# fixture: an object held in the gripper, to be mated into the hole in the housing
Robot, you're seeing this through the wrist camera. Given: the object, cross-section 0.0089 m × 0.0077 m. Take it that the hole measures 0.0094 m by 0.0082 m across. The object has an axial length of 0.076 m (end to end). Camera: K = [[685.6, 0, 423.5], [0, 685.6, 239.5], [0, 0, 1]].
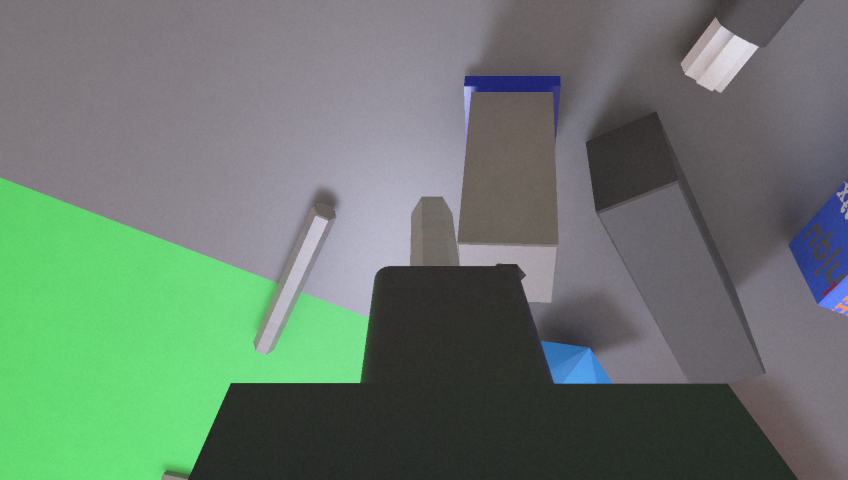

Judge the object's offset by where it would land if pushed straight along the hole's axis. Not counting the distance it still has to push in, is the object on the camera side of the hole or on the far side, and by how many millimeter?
On the camera side, 21.8 mm.
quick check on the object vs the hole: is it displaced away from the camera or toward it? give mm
toward the camera, 21.8 mm
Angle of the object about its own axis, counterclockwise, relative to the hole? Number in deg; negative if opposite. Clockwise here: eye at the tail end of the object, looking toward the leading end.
-3
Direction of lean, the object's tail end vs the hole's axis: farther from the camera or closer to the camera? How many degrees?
closer, 27°
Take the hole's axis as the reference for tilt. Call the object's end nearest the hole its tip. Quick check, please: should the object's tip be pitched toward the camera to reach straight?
Yes
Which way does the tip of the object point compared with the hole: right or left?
Left
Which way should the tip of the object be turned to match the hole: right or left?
Right
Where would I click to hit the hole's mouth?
(506, 274)
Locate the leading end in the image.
(431, 212)
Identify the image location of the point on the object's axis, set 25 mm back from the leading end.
(434, 258)
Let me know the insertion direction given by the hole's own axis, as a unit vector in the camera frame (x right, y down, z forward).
[0.10, -0.75, 0.66]
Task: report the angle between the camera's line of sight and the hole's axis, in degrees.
51°
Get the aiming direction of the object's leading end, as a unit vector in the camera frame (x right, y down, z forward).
[-0.01, -0.37, 0.93]
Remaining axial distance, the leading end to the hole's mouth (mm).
1.9 mm
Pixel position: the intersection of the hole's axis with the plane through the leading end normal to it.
(506, 280)
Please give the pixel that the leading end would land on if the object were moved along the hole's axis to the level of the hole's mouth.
(432, 206)
